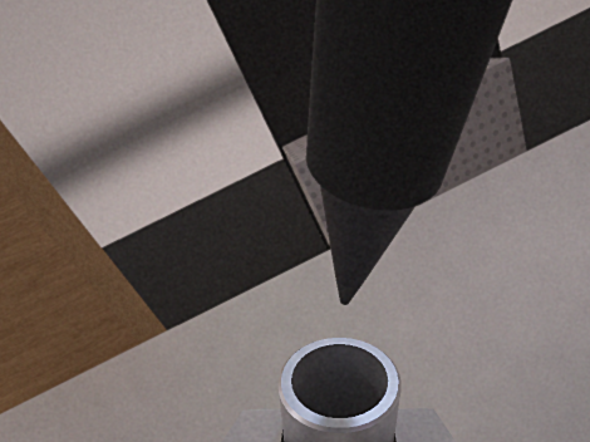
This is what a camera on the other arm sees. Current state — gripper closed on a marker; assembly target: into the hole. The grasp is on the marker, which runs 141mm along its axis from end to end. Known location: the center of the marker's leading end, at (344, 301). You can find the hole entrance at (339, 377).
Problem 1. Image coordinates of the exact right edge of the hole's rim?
(388, 378)
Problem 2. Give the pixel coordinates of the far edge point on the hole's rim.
(340, 344)
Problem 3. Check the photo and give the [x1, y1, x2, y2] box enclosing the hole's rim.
[291, 344, 388, 418]
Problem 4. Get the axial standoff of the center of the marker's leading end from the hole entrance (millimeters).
9.4
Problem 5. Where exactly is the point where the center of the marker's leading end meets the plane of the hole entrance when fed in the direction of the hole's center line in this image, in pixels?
(343, 357)
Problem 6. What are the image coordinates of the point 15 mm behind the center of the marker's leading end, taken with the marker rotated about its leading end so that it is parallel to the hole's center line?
(347, 181)
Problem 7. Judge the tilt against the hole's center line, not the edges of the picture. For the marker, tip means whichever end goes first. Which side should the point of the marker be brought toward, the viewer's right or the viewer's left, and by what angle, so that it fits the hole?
The viewer's right, 6°
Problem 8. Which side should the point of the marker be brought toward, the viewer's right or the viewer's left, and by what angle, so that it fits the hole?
The viewer's right, 6°
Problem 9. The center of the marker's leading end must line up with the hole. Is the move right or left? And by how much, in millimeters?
0.4 mm left
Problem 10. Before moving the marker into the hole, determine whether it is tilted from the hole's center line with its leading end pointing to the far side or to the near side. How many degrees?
16 degrees to the far side
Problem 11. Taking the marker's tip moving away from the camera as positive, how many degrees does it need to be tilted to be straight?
-16°
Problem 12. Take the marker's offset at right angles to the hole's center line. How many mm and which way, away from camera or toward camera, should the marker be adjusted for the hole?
3.6 mm toward the camera.
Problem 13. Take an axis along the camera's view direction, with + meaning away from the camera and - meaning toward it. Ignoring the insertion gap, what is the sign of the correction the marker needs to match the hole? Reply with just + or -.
-
